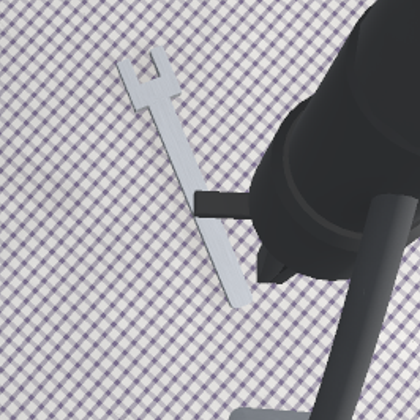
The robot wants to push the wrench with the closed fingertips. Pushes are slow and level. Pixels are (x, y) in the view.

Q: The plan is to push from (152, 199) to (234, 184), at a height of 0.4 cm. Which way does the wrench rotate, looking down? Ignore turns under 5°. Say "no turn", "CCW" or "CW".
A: CCW
